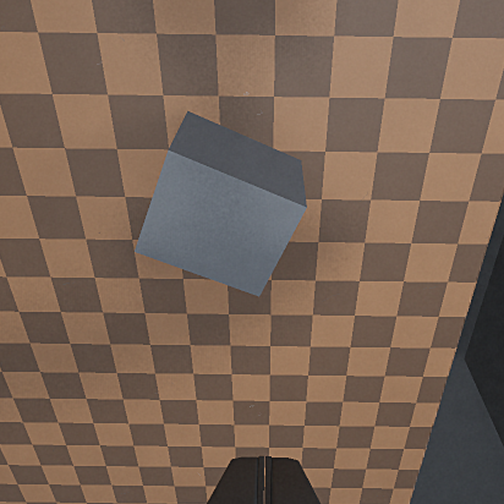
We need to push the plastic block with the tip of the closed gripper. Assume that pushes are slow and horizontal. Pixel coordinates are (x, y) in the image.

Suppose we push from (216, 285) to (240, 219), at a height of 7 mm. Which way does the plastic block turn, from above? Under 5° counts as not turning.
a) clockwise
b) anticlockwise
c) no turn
b

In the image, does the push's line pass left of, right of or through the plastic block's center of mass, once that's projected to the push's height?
Right of it

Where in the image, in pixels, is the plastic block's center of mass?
(223, 203)

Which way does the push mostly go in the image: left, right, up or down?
up
